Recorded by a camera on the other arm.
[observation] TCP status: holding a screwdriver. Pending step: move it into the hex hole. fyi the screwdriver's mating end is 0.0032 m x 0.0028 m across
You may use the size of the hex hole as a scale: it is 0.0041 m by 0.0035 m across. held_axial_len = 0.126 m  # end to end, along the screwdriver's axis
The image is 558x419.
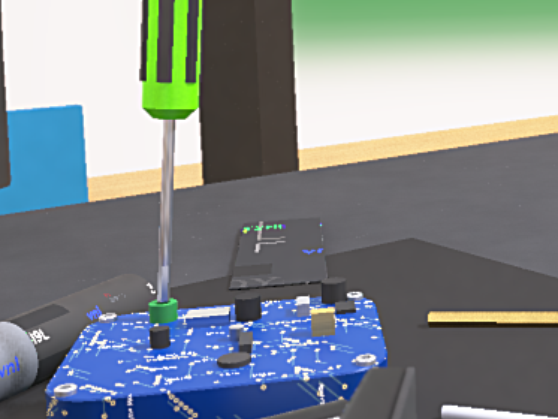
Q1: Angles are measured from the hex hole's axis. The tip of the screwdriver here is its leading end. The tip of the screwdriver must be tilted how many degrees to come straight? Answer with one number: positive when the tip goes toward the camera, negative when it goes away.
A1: -2°
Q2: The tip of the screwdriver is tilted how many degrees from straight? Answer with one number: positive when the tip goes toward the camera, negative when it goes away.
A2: +2°
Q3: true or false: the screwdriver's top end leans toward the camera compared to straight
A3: false
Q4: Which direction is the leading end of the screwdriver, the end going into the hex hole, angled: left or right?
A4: left
